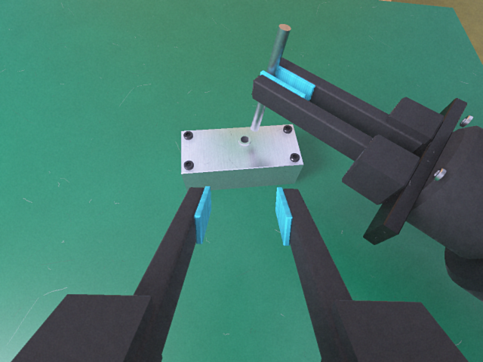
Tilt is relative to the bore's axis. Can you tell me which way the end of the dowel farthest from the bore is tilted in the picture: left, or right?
Right
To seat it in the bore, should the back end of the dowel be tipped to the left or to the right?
left
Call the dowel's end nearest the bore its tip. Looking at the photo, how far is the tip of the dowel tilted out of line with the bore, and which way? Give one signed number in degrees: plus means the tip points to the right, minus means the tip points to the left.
-7°
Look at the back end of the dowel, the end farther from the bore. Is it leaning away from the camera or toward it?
Away
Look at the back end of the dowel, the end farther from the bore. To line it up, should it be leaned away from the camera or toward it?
Toward it
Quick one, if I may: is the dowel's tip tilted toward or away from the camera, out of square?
Toward
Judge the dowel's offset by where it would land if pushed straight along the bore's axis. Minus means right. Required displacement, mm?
5.9 mm
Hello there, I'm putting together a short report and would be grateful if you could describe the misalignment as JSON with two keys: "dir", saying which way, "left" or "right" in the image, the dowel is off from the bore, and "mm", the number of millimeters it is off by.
{"dir": "right", "mm": 5.9}
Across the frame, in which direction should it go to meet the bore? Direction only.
left
